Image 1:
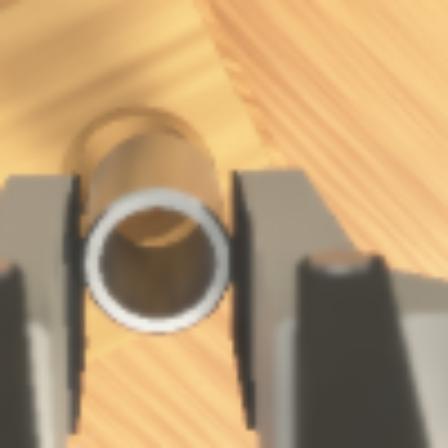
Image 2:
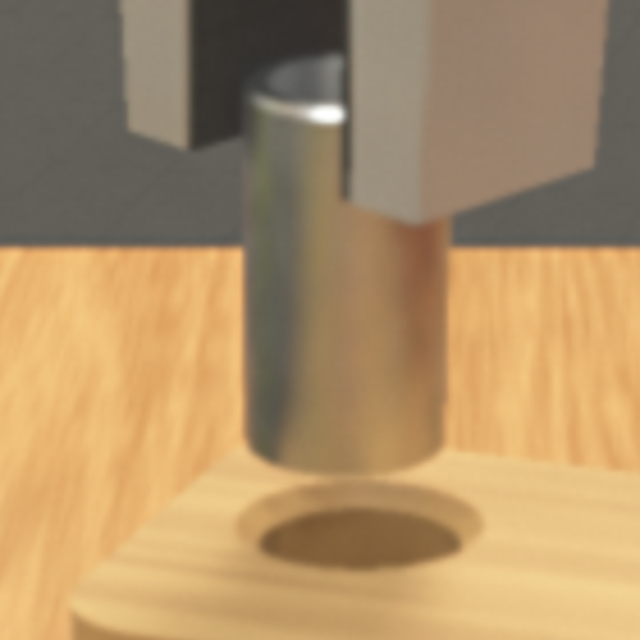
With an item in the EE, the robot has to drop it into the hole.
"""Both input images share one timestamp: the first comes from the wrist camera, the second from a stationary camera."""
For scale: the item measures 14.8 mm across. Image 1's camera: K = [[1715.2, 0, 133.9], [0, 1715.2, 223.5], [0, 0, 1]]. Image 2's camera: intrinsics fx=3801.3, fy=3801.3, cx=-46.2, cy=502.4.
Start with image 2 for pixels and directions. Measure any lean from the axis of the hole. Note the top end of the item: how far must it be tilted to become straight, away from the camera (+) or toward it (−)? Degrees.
3°

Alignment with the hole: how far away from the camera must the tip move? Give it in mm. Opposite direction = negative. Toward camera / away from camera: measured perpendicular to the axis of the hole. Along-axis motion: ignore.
-1

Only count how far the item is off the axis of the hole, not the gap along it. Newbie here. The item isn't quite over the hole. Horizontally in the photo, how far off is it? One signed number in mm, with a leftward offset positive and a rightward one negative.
+1 mm

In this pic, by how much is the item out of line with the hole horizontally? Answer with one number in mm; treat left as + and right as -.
+1 mm
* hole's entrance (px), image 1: [138, 183]
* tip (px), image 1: [155, 197]
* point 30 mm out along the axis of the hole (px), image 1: [149, 259]
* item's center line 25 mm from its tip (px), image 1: [157, 257]
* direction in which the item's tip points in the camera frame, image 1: [0.00, -0.25, 0.97]
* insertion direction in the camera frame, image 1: [-0.04, -0.27, 0.96]
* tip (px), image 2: [344, 438]
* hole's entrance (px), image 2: [359, 523]
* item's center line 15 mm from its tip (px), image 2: [346, 246]
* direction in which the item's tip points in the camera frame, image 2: [0.03, 0.92, 0.40]
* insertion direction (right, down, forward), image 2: [0.04, 0.93, 0.36]
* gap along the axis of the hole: 6 mm
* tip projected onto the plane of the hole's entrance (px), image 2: [344, 517]
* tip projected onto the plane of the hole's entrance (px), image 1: [152, 183]

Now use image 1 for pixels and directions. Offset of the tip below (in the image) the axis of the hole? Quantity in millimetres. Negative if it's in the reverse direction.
0
